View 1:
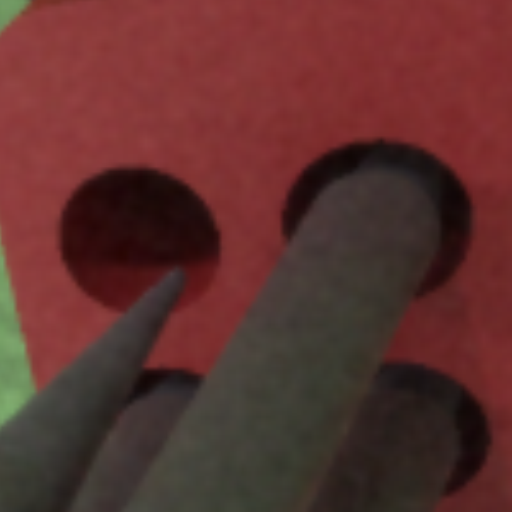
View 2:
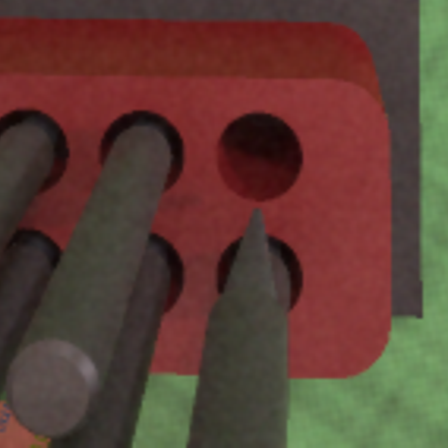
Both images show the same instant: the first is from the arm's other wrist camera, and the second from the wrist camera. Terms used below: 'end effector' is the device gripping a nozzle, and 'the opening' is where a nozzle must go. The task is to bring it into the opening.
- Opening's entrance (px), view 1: [137, 243]
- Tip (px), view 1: [178, 278]
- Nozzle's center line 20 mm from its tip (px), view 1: [85, 398]
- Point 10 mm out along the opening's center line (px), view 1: [98, 296]
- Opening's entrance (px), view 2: [259, 156]
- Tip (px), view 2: [257, 213]
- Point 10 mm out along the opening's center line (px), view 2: [256, 181]
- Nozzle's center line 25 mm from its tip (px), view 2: [250, 289]
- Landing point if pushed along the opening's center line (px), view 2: [258, 193]
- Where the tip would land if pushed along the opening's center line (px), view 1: [205, 238]
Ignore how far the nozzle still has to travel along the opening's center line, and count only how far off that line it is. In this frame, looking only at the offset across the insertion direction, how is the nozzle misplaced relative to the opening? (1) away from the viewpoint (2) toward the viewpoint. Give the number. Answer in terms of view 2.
1
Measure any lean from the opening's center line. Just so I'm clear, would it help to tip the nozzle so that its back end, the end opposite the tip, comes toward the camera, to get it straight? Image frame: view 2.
No
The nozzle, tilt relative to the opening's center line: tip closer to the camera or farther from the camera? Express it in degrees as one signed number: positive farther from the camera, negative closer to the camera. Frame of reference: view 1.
-1
